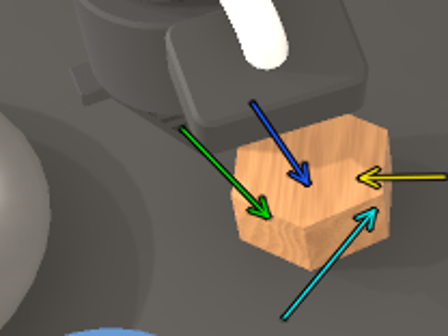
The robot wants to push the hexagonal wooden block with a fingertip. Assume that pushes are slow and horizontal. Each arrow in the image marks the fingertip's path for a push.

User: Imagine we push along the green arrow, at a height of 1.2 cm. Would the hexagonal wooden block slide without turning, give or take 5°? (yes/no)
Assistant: no
